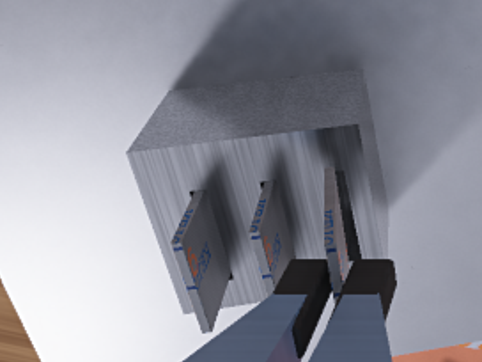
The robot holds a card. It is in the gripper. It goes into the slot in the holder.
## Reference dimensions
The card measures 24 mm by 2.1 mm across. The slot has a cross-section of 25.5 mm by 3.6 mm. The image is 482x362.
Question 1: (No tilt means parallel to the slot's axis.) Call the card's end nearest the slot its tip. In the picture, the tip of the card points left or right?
left

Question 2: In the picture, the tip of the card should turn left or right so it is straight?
right

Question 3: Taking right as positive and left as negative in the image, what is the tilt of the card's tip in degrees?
-4°

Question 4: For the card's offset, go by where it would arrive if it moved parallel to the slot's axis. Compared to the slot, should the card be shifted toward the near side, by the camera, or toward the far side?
Toward the far side, 5 mm.

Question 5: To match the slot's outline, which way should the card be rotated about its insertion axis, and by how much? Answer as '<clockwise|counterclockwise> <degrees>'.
counterclockwise 2

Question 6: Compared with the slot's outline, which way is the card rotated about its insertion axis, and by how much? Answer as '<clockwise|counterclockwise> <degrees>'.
clockwise 2

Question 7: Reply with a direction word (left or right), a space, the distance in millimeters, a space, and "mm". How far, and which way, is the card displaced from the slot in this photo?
left 2 mm

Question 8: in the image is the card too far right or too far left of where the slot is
too far left

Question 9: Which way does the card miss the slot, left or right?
left

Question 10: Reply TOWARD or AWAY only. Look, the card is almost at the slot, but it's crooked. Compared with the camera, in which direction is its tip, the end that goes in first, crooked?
AWAY
